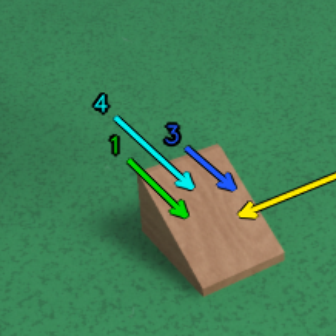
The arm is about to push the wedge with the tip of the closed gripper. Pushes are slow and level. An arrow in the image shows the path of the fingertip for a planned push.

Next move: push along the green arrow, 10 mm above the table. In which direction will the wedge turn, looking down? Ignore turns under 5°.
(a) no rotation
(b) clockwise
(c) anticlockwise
c
